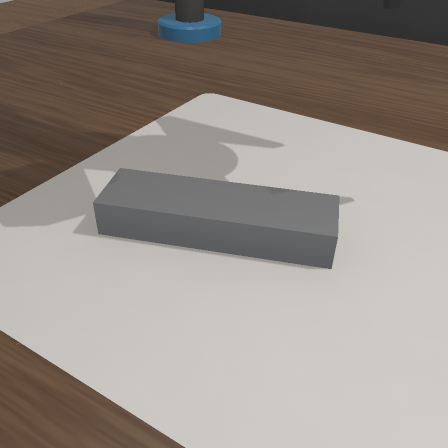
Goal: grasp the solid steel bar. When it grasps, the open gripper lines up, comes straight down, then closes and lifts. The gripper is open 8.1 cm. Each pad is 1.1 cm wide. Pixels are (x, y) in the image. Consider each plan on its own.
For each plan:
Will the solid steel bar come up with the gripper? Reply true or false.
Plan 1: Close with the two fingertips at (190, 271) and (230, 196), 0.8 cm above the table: true
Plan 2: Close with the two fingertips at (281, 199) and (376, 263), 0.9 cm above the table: false
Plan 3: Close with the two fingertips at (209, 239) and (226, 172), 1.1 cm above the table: true
